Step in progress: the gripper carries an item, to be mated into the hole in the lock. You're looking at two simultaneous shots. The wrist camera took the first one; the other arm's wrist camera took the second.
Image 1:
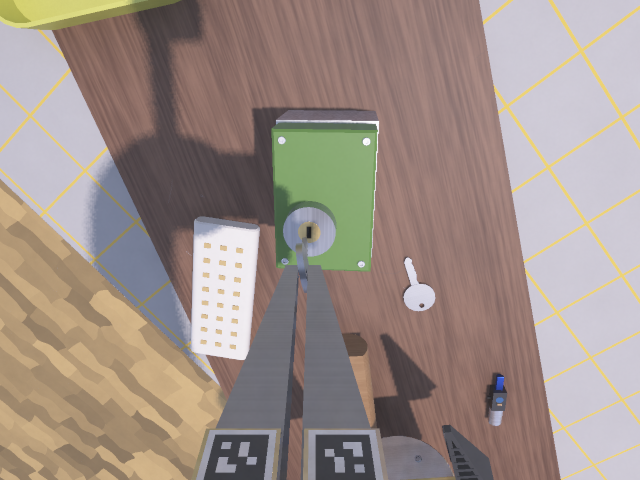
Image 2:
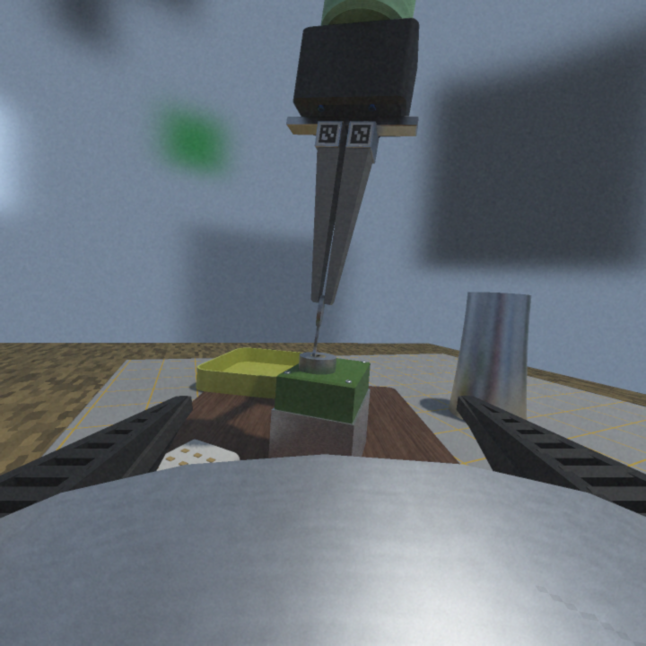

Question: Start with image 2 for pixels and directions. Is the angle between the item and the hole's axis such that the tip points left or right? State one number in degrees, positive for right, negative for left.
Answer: -4.9

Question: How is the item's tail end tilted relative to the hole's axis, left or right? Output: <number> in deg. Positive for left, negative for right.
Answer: -4.9

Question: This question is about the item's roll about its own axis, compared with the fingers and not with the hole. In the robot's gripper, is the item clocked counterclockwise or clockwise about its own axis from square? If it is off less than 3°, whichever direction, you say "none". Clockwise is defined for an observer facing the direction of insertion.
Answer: counterclockwise

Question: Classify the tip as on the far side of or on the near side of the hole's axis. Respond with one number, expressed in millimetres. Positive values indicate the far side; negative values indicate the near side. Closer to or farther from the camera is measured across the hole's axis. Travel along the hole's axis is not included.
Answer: -4

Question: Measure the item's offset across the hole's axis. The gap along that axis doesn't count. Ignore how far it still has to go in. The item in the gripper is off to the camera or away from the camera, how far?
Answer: To the camera, 4 mm.

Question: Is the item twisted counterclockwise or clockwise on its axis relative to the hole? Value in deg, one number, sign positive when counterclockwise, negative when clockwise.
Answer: 11.1
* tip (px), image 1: (305,240)
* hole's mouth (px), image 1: (309,232)
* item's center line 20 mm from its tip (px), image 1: (304,255)
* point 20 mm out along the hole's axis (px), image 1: (305,246)
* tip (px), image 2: (313,356)
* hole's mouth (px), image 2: (318,355)
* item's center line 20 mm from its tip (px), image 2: (317,329)
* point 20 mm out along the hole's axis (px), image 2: (320,329)
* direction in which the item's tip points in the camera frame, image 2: [-0.16, 0.98, 0.07]
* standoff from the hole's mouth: 0 mm
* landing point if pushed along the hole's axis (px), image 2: (313,356)
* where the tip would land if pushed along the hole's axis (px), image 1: (305,240)
